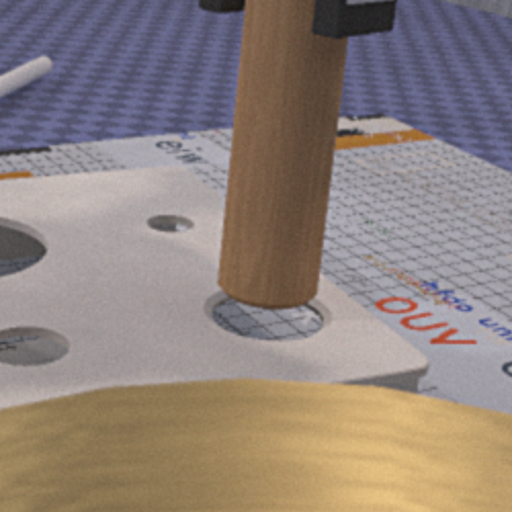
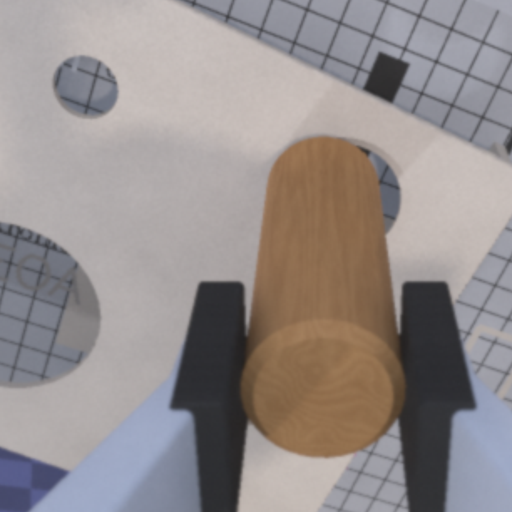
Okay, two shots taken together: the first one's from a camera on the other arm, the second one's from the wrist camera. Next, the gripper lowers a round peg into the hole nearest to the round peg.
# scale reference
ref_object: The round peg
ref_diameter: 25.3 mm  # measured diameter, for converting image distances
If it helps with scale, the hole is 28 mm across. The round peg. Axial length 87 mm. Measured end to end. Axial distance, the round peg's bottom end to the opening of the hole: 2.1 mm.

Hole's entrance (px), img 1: [268, 311]
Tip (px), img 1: [266, 293]
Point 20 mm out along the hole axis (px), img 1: [274, 236]
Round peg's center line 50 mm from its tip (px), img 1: [288, 100]
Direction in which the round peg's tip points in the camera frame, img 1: [-0.10, 0.97, 0.24]
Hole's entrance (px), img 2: [341, 203]
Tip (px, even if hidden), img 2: [323, 187]
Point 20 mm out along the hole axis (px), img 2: [343, 243]
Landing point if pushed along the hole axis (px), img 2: [323, 184]
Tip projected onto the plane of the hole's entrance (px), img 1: [266, 300]
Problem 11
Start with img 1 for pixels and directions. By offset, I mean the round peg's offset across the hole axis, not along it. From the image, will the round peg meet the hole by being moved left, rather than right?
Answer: No
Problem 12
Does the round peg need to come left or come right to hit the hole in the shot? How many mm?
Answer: Right, 1 mm
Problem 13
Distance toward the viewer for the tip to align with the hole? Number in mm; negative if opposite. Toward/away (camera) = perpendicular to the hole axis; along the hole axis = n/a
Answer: 6
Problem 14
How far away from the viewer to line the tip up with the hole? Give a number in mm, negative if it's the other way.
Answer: -6
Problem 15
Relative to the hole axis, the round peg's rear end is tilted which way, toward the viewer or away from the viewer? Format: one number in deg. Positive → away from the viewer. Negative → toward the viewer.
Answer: 3
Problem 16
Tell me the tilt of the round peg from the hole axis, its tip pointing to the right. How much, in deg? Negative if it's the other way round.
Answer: -1
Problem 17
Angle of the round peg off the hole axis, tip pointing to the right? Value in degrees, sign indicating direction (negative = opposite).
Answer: -1
